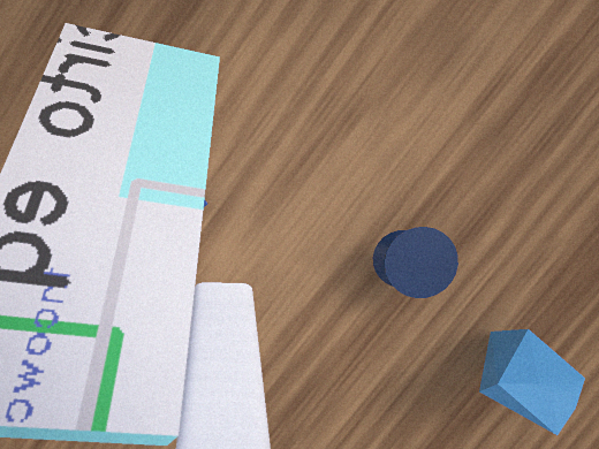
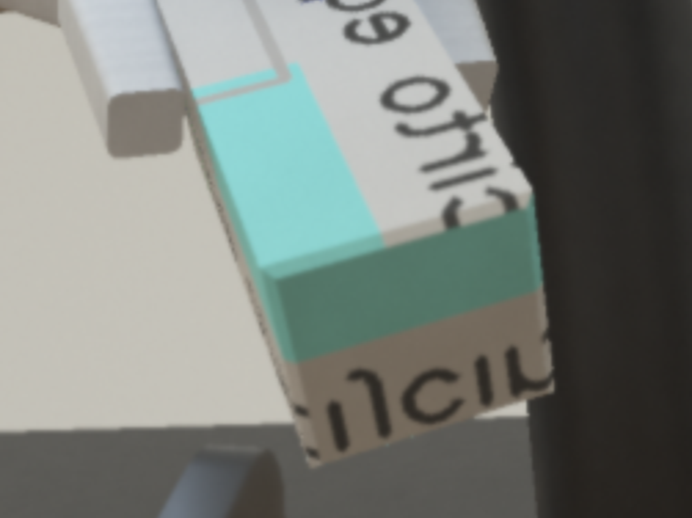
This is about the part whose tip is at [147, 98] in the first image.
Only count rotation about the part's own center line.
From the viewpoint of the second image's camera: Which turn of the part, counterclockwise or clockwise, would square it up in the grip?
Clockwise

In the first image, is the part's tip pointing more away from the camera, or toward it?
Away
